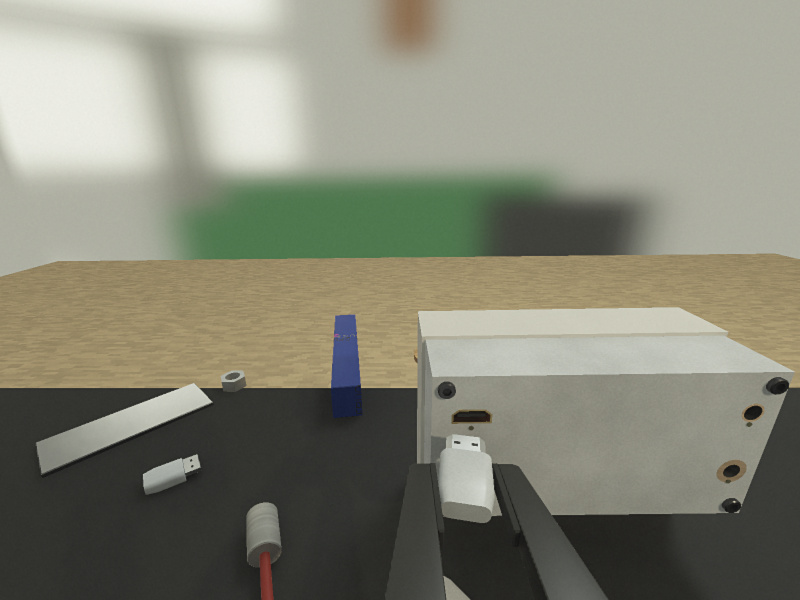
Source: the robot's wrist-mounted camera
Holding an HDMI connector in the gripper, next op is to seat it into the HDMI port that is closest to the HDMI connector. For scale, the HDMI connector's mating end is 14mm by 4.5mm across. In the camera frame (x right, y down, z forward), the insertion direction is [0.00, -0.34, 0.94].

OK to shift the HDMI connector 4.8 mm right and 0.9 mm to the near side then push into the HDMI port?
No. Swing the HDMI connector's tail end 10.0° right, pivoting on its tip. Then make that move, and guide it straight in.
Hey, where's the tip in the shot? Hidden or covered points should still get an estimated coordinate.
(465, 440)
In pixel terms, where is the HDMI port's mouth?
(471, 416)
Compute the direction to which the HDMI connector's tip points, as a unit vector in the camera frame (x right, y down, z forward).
[0.17, -0.37, 0.91]
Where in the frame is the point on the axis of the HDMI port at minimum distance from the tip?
(477, 435)
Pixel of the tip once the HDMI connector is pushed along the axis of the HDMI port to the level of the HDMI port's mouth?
(460, 421)
